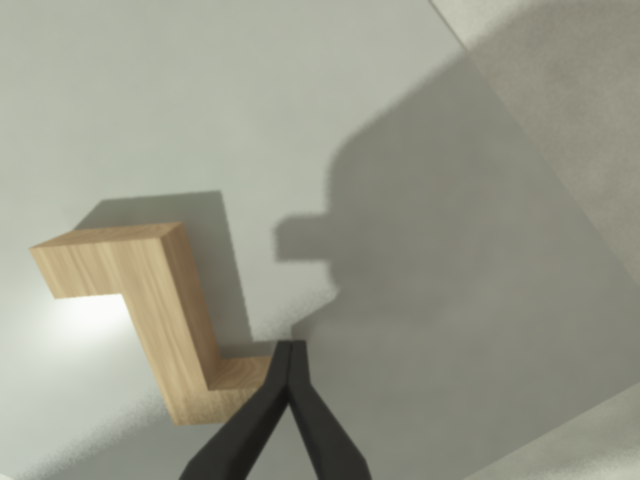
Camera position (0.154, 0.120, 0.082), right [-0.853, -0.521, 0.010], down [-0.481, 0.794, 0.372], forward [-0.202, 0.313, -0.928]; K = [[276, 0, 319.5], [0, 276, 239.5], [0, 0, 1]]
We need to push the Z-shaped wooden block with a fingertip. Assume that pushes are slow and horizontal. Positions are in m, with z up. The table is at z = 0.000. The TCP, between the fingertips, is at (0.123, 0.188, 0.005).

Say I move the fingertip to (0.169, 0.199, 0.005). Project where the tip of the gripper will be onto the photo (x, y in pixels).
(158, 319)

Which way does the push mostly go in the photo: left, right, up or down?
left

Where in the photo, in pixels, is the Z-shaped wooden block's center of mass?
(178, 331)

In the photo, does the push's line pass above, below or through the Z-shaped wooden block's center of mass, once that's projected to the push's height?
Through it

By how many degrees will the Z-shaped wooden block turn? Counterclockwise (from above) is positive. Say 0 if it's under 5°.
0
